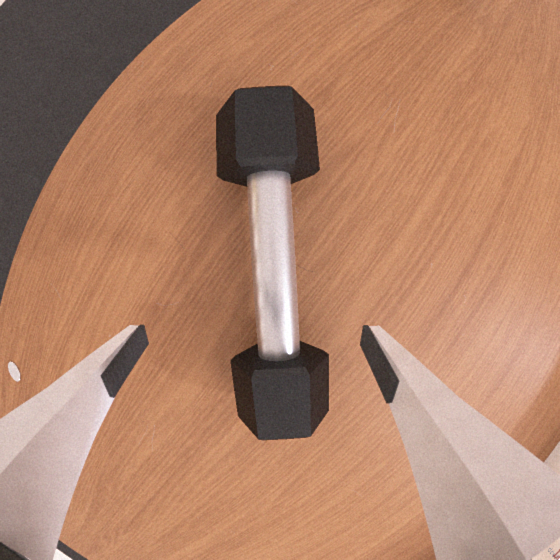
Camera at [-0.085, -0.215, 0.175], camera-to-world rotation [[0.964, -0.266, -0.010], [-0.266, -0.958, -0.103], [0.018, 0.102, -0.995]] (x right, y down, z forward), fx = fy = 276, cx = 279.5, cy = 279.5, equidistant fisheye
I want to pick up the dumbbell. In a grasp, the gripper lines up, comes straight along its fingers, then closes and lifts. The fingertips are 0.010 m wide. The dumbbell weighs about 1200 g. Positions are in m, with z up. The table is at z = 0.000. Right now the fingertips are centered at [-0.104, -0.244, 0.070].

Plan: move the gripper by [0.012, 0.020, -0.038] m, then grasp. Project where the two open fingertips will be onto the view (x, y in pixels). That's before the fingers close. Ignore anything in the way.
[184, 273] and [352, 272]

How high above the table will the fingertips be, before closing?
0.033 m

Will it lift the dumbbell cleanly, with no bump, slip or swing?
No.

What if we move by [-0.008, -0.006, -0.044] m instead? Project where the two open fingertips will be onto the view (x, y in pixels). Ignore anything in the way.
[171, 325] and [326, 326]

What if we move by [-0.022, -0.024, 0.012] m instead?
[116, 401] and [326, 413]

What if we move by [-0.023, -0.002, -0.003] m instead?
[111, 346] and [307, 353]

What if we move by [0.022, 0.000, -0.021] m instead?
[204, 311] and [388, 309]
